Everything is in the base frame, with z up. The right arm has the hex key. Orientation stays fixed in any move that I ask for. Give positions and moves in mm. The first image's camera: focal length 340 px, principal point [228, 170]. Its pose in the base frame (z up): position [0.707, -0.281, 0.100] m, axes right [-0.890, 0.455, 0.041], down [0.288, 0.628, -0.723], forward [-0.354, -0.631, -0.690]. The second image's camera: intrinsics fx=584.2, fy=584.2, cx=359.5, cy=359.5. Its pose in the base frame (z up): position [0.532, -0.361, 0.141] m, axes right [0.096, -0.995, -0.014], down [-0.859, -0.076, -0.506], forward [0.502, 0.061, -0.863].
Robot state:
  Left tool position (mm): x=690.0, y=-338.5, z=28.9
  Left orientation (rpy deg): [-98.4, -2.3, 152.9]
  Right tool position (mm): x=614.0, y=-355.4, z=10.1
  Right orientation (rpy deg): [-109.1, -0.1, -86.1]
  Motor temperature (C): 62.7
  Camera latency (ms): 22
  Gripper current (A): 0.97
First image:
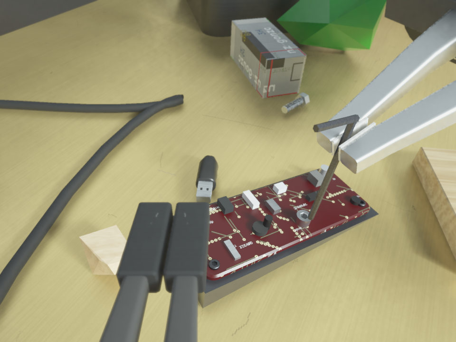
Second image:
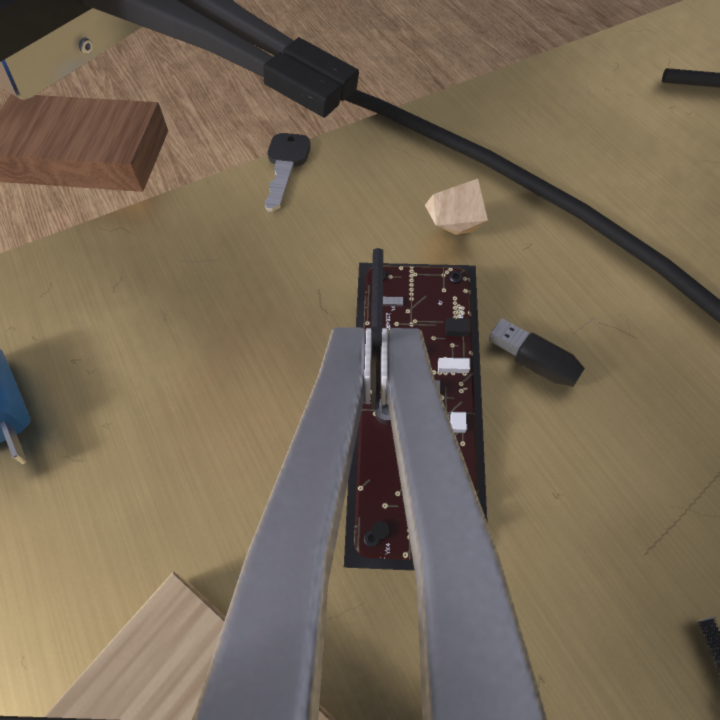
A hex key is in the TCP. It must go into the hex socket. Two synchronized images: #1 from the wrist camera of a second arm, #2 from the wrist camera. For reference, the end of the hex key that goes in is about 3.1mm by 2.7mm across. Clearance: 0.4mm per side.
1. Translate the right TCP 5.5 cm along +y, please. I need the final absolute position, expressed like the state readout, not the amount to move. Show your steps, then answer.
Now at x=614.0, y=-355.4, z=10.1
Move by x=0.0, y=55.0, z=0.0
x: 614.0 + 0.0 = 614.0
y: -355.4 + 55.0 = -300.4
z: 10.1 + 0.0 = 10.1
=> x=614.0, y=-300.4, z=10.1
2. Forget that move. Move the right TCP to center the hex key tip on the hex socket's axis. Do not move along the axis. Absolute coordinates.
x=614.1, y=-359.3, z=10.1
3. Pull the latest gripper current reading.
0.97 A
